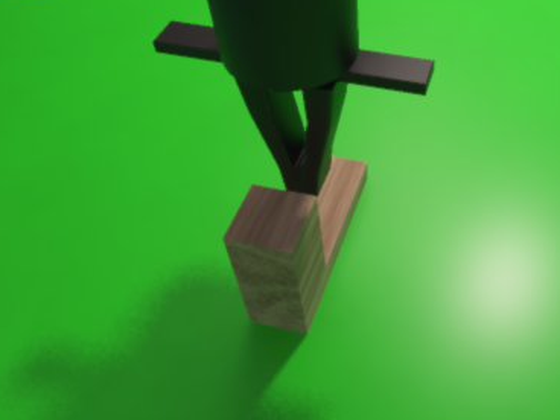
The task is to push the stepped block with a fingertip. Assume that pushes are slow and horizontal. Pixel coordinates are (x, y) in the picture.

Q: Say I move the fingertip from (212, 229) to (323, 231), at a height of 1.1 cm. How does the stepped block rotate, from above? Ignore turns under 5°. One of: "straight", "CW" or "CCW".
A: CW
